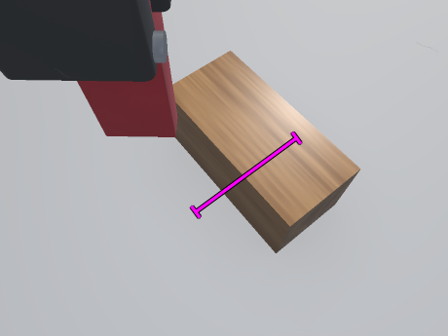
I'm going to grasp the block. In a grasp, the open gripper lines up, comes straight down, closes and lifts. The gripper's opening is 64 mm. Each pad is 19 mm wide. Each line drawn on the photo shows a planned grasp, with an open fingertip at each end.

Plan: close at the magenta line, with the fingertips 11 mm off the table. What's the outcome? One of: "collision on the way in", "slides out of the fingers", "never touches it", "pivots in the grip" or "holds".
holds
